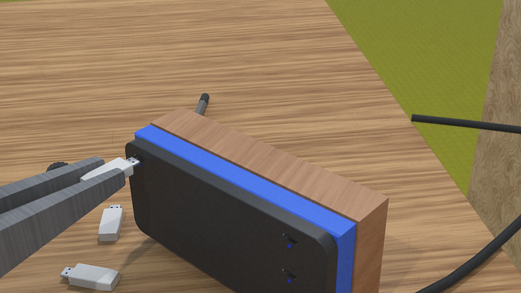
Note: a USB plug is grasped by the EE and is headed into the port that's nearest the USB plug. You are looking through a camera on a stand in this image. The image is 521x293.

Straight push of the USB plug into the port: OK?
Yes. It's lined up and straight, so slide it straight in.
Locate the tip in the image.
[136, 160]
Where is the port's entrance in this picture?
[139, 158]
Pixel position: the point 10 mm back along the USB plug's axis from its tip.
[122, 167]
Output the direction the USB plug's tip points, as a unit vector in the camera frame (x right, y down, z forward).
[0.66, -0.39, 0.64]
